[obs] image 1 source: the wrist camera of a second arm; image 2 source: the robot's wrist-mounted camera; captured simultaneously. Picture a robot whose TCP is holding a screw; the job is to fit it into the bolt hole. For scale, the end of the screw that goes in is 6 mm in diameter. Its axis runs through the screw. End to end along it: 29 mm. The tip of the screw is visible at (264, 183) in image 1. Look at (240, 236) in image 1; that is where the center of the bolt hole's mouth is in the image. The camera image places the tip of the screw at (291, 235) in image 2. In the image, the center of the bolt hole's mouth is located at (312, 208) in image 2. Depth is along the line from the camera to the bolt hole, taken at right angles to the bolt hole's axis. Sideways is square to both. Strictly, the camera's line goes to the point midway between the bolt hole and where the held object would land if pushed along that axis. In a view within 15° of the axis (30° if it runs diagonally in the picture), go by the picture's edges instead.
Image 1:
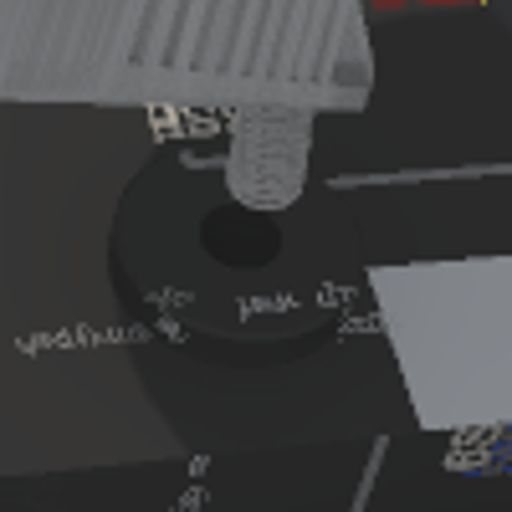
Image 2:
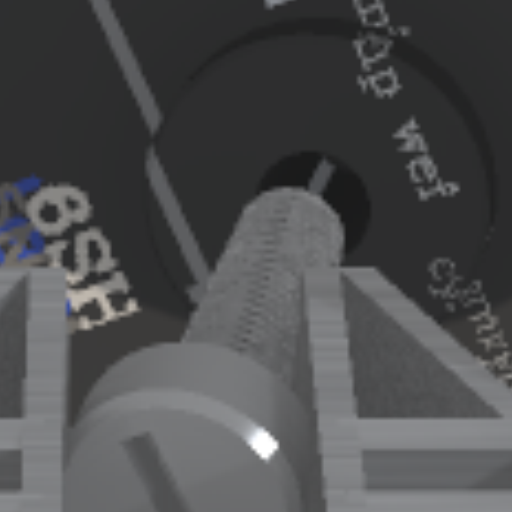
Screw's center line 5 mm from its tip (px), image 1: (271, 137)
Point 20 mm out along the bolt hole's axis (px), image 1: (288, 60)
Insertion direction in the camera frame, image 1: [-0.16, 0.60, 0.78]
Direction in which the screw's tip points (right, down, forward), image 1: [-0.07, 0.62, 0.78]
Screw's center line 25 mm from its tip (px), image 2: (192, 465)
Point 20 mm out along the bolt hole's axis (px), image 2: (243, 339)
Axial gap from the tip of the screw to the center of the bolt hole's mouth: 7 mm
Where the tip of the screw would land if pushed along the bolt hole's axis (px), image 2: (312, 196)
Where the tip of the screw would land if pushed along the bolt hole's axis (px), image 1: (249, 238)
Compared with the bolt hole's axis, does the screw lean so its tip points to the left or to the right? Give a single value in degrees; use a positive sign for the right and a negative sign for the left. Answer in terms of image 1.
+5
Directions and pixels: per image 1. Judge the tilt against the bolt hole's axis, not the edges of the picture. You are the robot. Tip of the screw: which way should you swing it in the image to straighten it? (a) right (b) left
b
